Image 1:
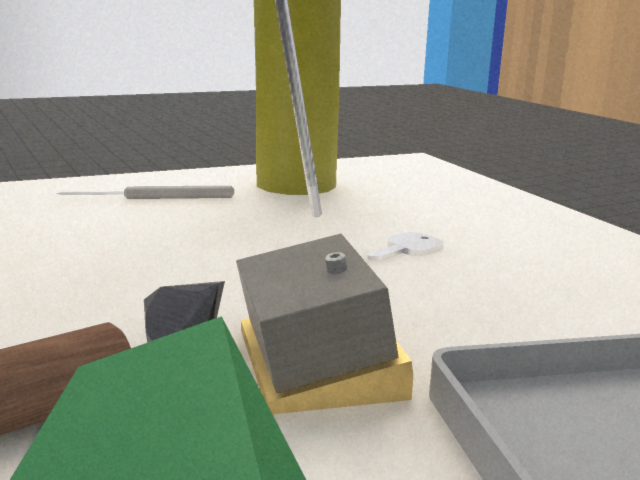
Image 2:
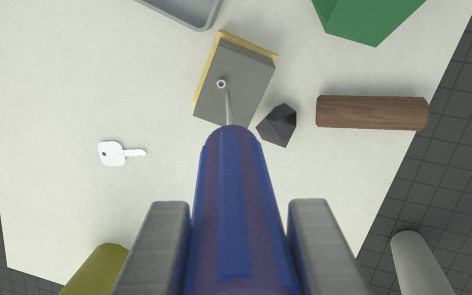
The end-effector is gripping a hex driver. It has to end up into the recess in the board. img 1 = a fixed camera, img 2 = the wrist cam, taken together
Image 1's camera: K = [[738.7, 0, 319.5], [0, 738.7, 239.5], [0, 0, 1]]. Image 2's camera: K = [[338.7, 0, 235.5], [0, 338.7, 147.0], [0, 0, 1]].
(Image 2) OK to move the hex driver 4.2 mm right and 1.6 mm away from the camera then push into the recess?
Not yet. That move goes the wrong way. Tilt the hex driver's rear end 5 degrees away from the camera, pivoting on its tip. Roll it 23 degrees clockwise, as seen from its rear end. Shift the hex driver 4.2 mm left and 1.6 mm away from the camera. Then push it straight in.
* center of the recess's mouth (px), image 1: (334, 255)
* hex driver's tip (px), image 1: (317, 215)
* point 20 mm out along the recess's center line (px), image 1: (323, 194)
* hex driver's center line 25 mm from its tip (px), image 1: (303, 135)
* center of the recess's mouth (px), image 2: (221, 84)
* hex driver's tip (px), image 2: (227, 90)
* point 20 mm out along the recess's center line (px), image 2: (220, 95)
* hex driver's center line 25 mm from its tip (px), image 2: (228, 102)
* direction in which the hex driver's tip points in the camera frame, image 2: [-0.04, -0.40, 0.92]
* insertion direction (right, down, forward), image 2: [0.00, -0.48, 0.88]
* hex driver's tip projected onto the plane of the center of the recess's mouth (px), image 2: (228, 82)
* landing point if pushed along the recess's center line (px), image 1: (325, 261)
